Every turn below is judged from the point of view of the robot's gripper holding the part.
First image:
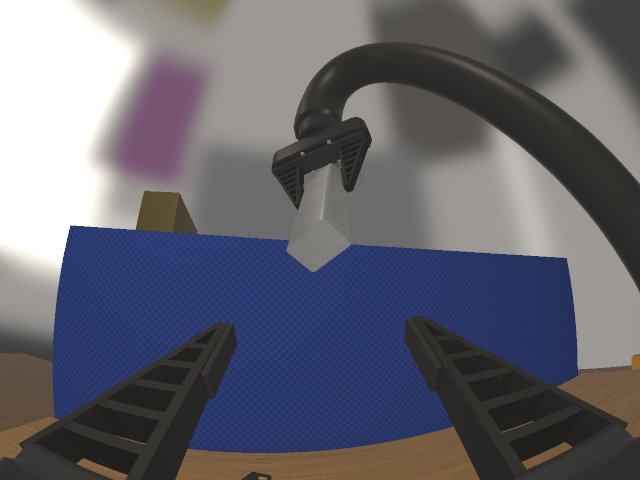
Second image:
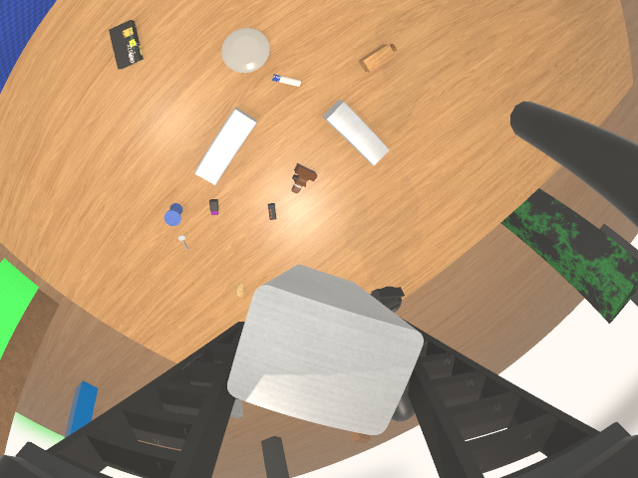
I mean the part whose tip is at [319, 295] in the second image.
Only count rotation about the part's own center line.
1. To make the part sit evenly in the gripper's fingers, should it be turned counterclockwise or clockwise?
Counterclockwise

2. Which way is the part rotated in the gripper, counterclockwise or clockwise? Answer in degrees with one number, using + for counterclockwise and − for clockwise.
-20
